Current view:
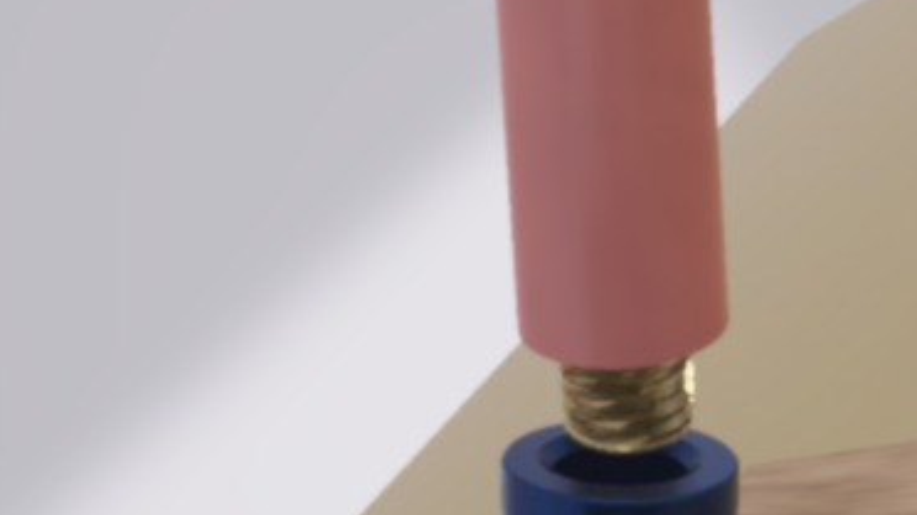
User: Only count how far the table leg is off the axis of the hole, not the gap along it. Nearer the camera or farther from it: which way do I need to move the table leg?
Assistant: Nearer the camera.
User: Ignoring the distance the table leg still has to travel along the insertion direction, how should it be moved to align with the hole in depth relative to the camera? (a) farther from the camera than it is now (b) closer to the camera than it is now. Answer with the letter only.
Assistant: b
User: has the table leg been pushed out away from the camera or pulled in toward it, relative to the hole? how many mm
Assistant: pushed out away from the camera, 1.8 mm
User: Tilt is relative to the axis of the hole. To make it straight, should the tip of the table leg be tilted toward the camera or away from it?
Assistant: The tip should be tilted 12° toward the camera.
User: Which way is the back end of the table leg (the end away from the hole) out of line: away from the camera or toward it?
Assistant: Toward it
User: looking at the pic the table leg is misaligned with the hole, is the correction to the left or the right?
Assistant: to the left
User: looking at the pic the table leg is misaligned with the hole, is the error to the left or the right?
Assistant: to the right
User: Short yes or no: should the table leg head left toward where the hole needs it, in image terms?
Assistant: Yes
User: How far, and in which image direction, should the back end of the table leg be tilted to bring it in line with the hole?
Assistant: 4° to the right
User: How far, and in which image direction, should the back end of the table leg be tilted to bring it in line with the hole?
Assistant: 4° to the right
